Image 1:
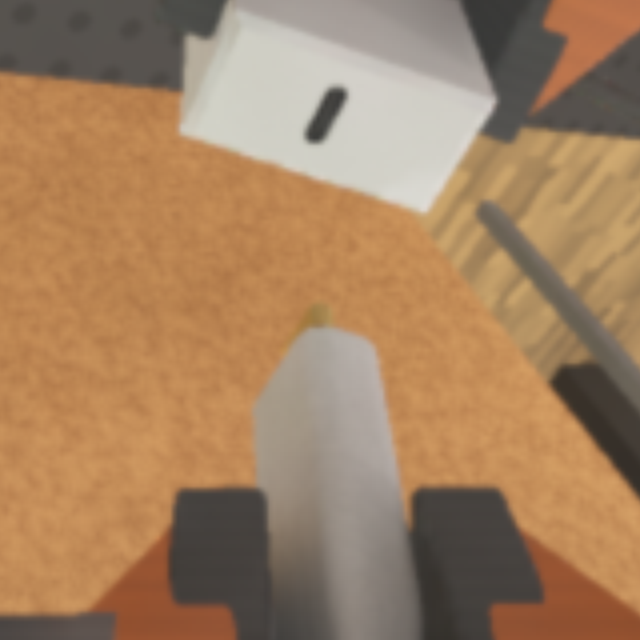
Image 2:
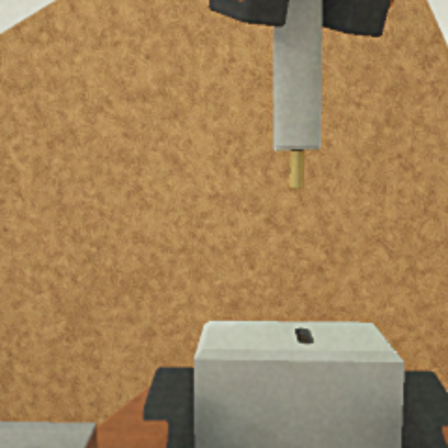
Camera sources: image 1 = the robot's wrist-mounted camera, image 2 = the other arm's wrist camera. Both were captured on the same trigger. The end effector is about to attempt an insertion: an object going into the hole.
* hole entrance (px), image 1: (325, 115)
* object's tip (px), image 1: (306, 329)
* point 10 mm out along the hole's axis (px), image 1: (332, 165)
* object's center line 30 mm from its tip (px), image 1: (336, 588)
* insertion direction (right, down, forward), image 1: [0.01, -0.58, 0.81]
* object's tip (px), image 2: (296, 187)
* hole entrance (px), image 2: (304, 335)
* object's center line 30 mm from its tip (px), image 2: (296, 19)
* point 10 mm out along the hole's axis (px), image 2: (305, 278)
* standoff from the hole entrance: 24.8 mm
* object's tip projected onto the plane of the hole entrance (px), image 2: (294, 317)
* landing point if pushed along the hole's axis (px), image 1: (295, 186)

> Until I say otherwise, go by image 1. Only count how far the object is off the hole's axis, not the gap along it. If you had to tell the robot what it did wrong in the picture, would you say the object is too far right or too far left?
I'd say it's too far left.

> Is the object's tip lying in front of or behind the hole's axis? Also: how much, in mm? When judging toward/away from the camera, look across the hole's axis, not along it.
behind, 9.7 mm

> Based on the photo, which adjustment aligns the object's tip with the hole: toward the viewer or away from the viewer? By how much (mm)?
toward, 9.7 mm

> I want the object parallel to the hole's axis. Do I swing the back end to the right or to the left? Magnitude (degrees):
left, 1 deg
